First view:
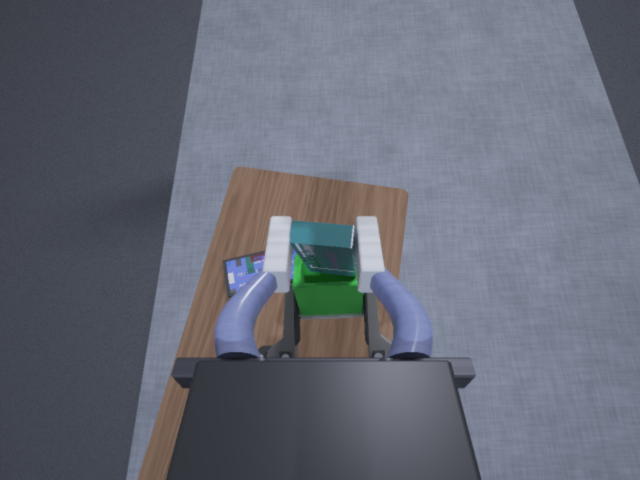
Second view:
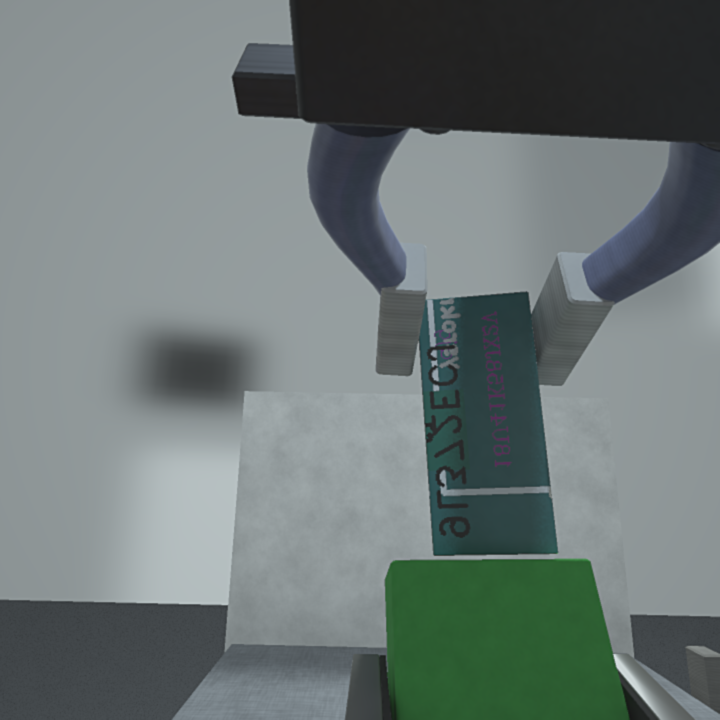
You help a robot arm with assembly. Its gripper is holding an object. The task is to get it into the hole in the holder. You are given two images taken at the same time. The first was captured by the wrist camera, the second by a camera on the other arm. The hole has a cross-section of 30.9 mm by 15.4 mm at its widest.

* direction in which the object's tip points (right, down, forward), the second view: [0.04, 0.98, -0.19]
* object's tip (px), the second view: [492, 550]
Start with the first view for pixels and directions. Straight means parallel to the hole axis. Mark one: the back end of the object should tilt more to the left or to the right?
right
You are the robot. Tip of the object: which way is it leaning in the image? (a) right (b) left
a
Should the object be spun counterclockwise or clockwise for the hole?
Counterclockwise
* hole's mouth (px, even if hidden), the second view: [479, 569]
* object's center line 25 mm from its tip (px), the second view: [481, 432]
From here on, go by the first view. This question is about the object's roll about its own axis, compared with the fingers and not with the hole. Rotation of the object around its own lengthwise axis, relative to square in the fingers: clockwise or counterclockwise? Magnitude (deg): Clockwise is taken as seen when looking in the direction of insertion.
7° clockwise
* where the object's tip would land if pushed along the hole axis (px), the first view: [333, 269]
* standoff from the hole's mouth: 3.6 mm
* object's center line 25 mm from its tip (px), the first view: [328, 253]
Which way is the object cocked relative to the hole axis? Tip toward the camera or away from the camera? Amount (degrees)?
21° away
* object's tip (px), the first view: [333, 265]
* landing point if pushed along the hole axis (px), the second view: [494, 568]
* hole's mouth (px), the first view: [327, 268]
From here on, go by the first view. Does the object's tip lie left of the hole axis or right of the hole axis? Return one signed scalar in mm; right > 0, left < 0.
3.1
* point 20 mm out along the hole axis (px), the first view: [324, 246]
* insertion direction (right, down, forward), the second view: [0.01, 0.84, -0.54]
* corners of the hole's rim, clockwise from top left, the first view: [300, 258], [354, 256], [356, 279], [299, 281]
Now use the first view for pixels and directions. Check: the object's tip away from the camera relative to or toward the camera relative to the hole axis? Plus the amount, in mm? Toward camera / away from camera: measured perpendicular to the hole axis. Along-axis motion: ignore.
0.8 mm toward
